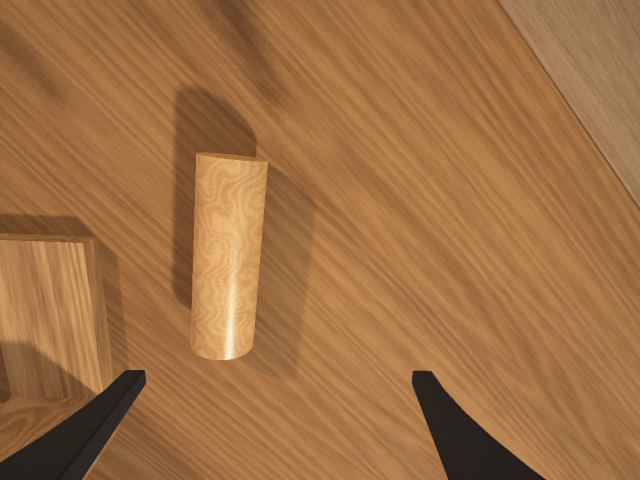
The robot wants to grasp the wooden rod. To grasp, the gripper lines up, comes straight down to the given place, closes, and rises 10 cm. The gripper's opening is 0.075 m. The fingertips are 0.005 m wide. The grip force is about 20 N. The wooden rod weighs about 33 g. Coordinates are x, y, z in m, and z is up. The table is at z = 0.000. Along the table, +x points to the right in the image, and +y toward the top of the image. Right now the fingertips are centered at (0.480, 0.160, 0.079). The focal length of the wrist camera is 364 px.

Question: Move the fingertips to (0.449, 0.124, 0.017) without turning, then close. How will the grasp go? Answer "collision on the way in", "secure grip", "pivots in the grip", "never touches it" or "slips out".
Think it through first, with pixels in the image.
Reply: Open fingertips: (149, 360) and (309, 360)
Their height above the table: 0.017 m
Way in: clear.
Between the pads: nothing. They close 0.004 m to the side of it.
Answer: never touches it
